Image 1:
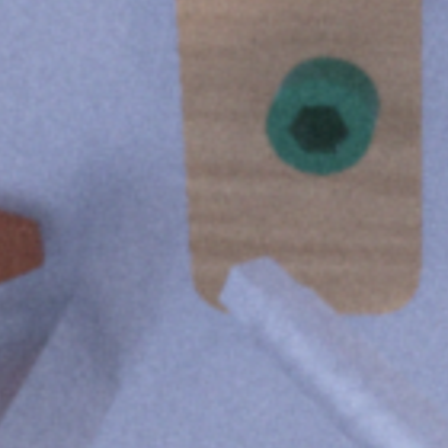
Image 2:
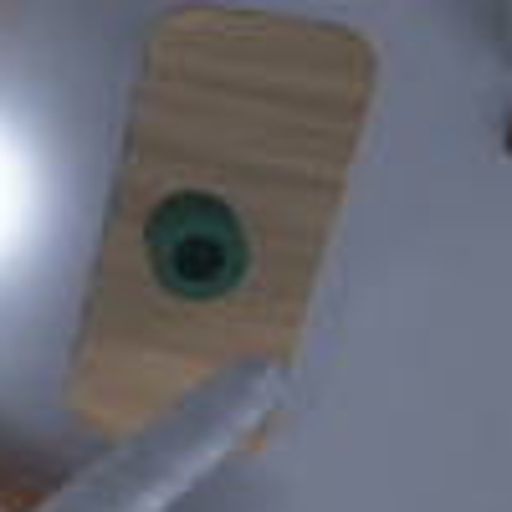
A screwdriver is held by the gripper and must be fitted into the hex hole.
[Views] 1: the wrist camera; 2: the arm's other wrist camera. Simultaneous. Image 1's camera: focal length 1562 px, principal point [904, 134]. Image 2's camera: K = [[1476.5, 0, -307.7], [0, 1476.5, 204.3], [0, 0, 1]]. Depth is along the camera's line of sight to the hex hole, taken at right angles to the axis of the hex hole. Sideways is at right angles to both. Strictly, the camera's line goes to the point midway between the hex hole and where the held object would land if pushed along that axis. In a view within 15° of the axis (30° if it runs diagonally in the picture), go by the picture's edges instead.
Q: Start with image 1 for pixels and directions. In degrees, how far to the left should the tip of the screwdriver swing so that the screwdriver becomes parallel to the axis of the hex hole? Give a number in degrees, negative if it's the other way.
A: -28
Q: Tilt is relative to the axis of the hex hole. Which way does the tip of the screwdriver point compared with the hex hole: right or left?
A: Left
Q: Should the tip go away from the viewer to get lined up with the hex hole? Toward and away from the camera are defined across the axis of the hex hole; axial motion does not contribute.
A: No
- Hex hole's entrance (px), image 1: [319, 129]
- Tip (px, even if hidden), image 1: [253, 286]
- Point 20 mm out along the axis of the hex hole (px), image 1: [300, 183]
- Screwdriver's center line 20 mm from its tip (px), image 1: [320, 352]
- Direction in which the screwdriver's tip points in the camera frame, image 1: [-0.67, -0.31, 0.67]
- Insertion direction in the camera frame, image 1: [-0.20, -0.38, 0.90]
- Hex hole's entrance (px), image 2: [198, 259]
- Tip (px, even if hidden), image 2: [256, 380]
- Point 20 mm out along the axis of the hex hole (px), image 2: [213, 311]
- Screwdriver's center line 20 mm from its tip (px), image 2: [192, 433]
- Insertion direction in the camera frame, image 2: [0.20, -0.36, 0.91]
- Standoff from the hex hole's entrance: 46 mm
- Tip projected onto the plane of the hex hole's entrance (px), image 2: [214, 248]
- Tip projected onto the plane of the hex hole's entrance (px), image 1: [305, 144]
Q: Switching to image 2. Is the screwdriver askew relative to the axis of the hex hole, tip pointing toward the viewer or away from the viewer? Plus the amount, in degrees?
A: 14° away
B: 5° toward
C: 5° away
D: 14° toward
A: A
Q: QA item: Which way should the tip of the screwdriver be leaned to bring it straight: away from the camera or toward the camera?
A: The tip should be leaned 14° toward the camera.
